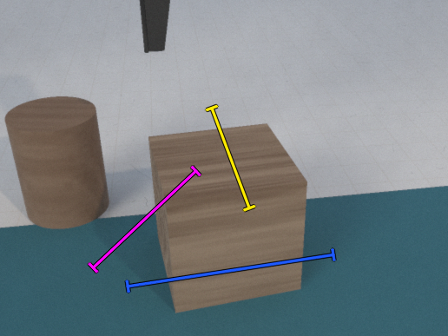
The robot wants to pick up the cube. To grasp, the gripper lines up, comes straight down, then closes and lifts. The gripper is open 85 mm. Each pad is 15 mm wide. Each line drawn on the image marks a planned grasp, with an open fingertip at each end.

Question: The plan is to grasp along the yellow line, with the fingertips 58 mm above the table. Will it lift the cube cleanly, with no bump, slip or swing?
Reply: No.
